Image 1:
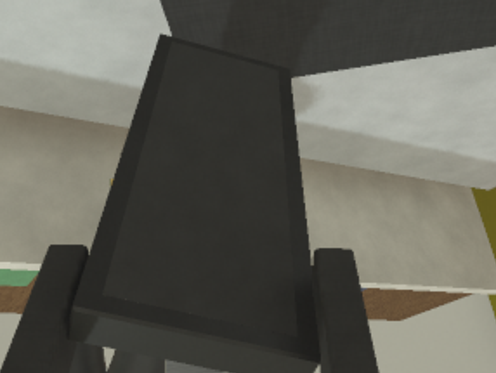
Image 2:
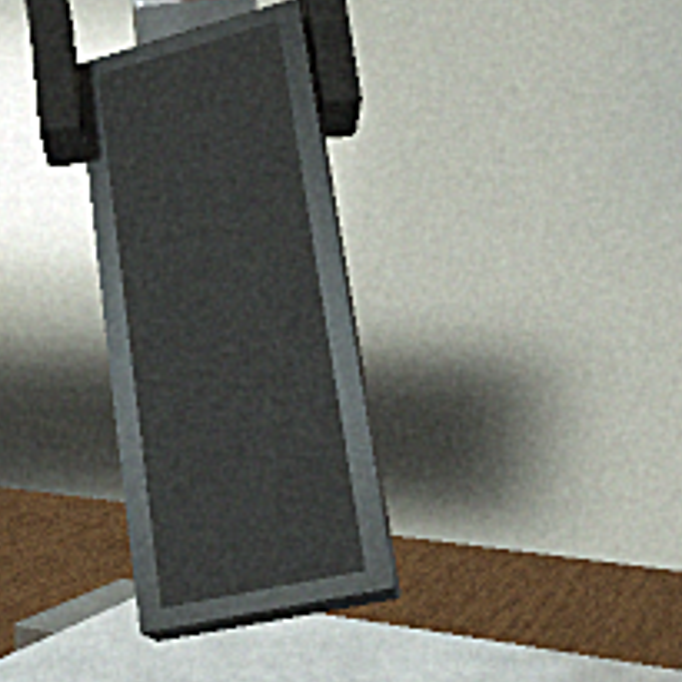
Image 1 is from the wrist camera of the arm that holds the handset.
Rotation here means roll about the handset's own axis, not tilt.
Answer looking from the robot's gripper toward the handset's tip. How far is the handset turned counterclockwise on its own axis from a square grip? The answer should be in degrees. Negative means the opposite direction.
-16
